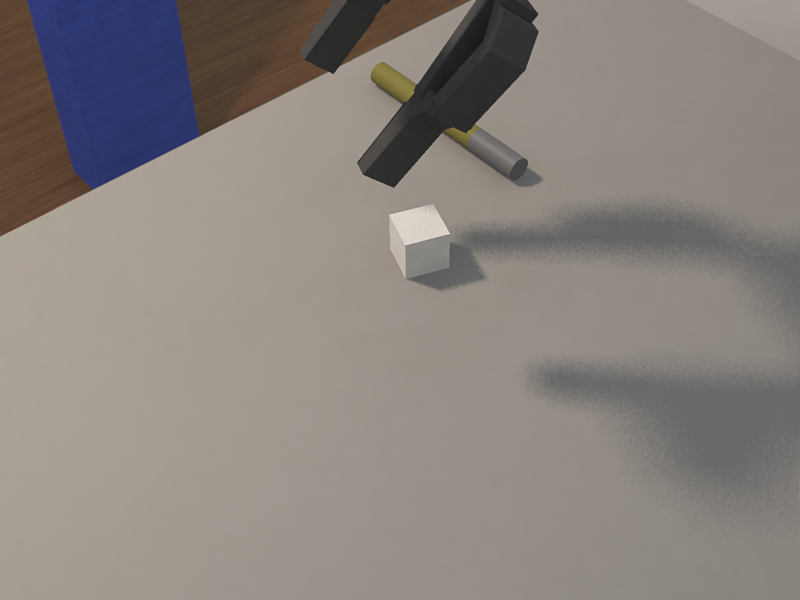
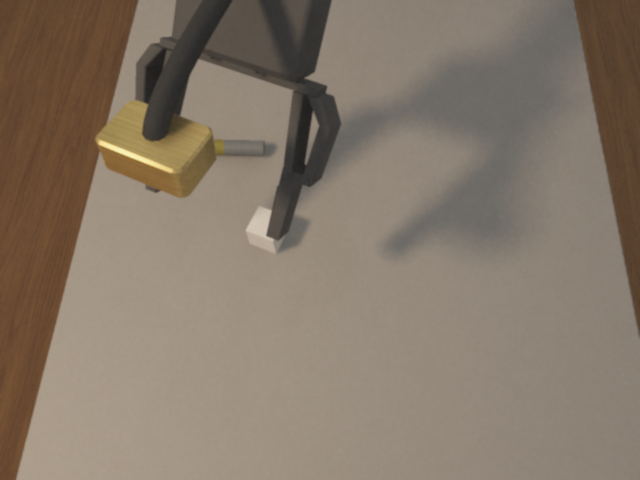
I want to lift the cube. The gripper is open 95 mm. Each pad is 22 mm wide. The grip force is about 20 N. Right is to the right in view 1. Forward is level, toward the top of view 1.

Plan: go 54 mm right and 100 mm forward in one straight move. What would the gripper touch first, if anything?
Nothing
